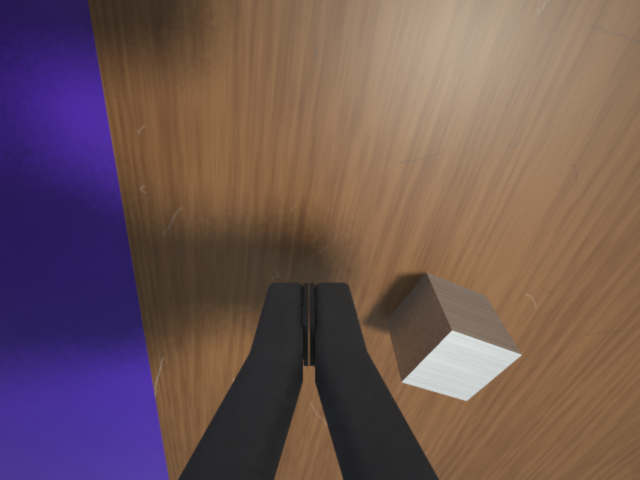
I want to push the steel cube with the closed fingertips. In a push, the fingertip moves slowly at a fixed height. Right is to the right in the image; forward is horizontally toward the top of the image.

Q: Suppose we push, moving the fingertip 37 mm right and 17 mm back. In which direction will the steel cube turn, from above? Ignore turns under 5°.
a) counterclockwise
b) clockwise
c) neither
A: c

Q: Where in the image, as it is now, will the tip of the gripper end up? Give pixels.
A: (429, 340)
